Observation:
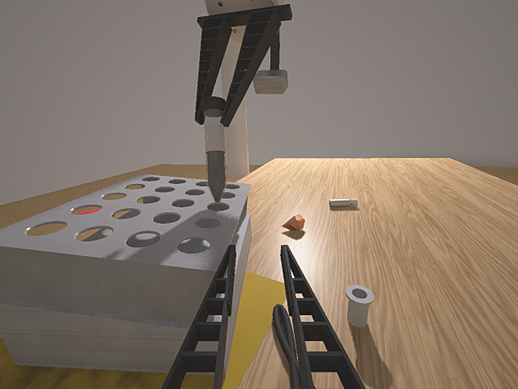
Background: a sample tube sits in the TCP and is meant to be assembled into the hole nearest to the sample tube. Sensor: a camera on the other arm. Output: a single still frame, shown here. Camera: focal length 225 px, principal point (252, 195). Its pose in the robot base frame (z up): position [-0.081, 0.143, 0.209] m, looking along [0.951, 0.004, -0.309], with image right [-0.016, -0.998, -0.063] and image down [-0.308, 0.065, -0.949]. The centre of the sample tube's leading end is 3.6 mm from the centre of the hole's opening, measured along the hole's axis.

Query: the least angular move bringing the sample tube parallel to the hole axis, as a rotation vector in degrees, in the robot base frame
[6, -20, -3]

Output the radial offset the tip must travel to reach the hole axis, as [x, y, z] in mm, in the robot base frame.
[0.2, -0.6, -0.1]

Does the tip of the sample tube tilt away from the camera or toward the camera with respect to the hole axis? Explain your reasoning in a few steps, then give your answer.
If it were straight, the sample tube would be seen about 69° from end-on
It's seen about 90° from end-on
Its back end leans 90 - 69 = 21° away from the camera, so its tip points toward the camera
Answer: Toward

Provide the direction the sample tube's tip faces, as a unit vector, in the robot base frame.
[-0.34, 0.02, -0.94]

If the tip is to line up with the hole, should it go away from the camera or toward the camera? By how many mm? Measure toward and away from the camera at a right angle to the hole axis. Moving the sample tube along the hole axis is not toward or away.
Can't tell exactly from this view: somewhere between 2.0 mm toward and 10.0 mm away. I'd look again from closer, or from another side.

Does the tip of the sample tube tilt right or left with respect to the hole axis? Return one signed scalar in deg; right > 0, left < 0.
4

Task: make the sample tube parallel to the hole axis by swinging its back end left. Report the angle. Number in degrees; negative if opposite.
-4
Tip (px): (217, 203)
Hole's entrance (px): (218, 206)
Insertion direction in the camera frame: [-0.07, 0.94, 0.32]
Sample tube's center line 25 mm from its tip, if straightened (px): (218, 178)
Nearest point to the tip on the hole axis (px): (218, 203)
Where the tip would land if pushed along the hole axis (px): (217, 206)
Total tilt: 21°
